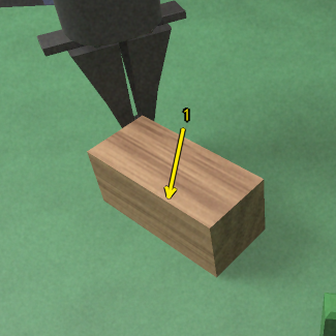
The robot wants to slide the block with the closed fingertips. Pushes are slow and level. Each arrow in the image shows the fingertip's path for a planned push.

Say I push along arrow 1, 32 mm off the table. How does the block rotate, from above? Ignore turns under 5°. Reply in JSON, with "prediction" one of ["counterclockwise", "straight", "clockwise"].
{"prediction": "counterclockwise"}
